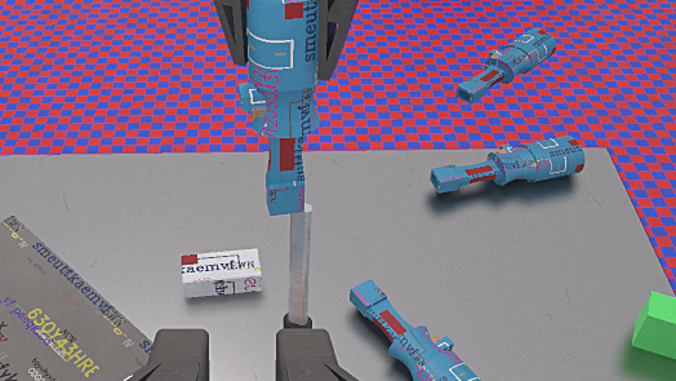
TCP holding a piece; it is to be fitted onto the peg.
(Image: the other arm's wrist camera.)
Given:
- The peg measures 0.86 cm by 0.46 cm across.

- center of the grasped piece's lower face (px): [285, 206]
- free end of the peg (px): [301, 206]
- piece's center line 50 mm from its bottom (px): [286, 91]
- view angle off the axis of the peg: 47 degrees
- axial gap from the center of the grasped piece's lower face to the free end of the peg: 2 mm
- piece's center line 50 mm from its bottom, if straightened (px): [286, 91]
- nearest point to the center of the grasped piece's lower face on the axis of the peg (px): [301, 201]
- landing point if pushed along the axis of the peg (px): [284, 211]
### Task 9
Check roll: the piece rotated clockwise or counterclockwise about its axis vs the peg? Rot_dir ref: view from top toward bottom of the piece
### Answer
counterclockwise
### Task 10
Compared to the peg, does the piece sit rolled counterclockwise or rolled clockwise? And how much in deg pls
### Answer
counterclockwise, 32 degrees
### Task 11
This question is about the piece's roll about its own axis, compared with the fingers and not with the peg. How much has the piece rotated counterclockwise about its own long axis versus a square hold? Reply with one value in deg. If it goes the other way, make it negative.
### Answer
28
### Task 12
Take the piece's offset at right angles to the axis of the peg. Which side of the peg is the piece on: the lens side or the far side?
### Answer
the lens side
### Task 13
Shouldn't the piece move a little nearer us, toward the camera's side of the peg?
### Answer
No
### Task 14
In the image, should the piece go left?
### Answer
No
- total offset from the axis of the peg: 7 mm
